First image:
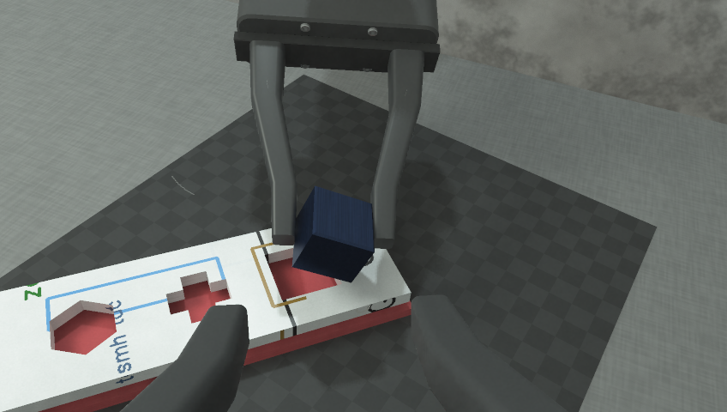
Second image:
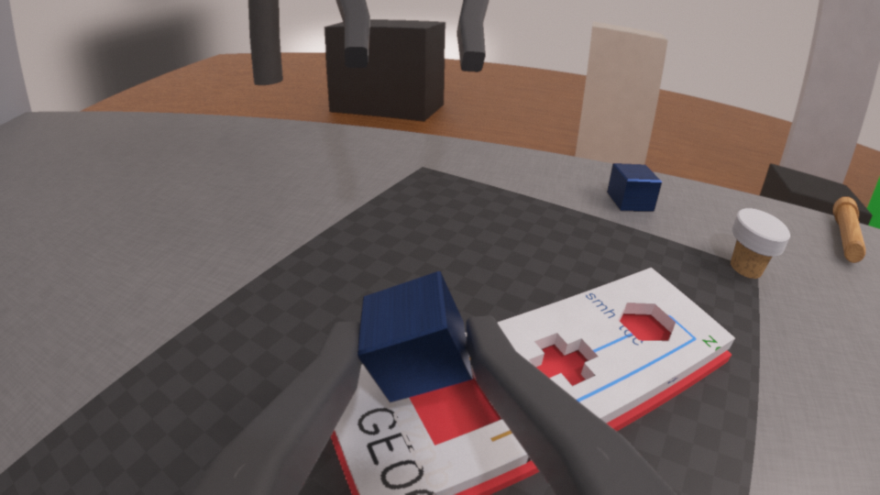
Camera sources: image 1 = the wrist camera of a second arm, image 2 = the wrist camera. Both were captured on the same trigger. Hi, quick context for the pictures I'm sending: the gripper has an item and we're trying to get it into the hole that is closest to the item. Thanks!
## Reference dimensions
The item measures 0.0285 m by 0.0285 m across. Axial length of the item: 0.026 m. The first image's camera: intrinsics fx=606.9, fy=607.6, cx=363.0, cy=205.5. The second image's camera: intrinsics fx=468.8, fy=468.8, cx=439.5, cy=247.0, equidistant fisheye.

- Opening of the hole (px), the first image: (302,269)
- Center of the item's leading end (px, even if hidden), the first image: (322,251)
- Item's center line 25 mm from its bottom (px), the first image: (344,218)
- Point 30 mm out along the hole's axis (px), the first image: (302,225)
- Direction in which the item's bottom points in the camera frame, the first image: [-0.43, 0.63, 0.65]
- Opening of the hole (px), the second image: (454,400)
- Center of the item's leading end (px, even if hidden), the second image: (429,362)
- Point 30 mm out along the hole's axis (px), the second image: (458,344)
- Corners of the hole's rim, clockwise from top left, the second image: (402,384), (472,361), (510,416), (434,445)
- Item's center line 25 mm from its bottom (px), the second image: (400,310)
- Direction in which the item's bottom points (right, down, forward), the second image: [0.35, 0.79, 0.51]
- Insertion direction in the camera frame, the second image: [-0.02, 0.83, 0.56]
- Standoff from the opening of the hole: 17 mm
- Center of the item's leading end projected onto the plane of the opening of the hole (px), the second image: (429,393)
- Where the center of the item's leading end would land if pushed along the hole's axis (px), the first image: (321,276)
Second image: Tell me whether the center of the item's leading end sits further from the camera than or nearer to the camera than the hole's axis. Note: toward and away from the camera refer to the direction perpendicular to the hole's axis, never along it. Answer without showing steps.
Further
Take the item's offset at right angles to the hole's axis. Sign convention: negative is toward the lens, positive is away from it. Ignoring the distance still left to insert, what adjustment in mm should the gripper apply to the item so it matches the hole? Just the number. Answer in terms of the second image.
-3
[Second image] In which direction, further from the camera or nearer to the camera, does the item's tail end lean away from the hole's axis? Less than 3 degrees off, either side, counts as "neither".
neither
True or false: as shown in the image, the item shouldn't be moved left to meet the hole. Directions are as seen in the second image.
True
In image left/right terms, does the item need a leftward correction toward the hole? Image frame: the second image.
No
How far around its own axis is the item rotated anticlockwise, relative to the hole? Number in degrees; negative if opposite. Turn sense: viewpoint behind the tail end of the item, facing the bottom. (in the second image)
-21
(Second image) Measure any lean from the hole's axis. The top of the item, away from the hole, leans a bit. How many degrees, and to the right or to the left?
21° to the left
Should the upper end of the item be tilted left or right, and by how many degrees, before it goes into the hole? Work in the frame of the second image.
Right, 21 degrees
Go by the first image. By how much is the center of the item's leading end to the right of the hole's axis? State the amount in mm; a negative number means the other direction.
9
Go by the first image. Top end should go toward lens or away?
away
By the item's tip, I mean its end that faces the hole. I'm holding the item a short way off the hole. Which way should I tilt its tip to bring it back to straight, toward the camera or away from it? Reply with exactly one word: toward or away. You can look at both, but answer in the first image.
toward
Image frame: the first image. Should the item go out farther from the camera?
Yes
